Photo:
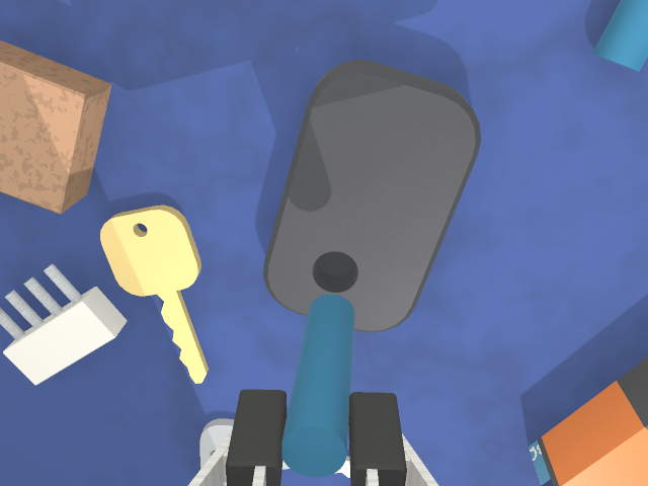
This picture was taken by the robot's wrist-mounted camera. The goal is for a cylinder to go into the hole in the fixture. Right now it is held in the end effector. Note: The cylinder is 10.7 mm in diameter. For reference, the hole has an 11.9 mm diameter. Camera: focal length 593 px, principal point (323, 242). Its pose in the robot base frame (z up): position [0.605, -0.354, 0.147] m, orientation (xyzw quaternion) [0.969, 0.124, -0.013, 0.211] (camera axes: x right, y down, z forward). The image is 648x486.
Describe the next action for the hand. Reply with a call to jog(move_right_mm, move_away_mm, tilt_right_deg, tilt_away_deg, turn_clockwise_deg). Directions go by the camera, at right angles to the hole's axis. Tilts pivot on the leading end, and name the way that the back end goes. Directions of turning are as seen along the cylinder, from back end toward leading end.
jog(-0.4, -0.2, 0, 0, 0)

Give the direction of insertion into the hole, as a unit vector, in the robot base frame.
[0.00, 0.00, -1.00]

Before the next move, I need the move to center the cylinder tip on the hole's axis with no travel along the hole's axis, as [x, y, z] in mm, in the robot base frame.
[-0.4, 0.1, 0.0]

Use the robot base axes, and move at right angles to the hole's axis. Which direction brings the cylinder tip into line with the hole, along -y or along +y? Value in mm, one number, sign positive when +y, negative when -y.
0

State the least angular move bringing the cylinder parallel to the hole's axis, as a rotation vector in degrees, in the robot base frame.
[0, 0, 0]

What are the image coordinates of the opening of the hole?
(335, 272)

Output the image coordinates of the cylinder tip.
(331, 314)

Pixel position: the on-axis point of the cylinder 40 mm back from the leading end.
(315, 440)

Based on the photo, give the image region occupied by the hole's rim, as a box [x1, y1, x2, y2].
[312, 251, 358, 292]

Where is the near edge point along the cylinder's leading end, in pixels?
(334, 294)

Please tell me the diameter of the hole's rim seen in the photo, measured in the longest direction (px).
46 px

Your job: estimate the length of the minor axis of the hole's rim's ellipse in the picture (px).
41 px

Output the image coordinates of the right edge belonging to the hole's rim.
(358, 275)

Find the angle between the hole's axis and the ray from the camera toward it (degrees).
27.1°

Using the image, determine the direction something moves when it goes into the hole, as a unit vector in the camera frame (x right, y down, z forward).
[0.08, -0.41, 0.91]

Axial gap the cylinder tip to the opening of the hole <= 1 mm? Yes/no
No

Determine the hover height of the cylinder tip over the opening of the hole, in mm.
21 mm

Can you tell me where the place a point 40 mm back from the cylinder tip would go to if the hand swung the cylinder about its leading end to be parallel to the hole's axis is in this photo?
(316, 440)

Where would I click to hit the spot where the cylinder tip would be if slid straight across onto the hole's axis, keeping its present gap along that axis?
(329, 313)

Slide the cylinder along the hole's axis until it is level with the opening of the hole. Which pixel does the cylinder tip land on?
(336, 273)
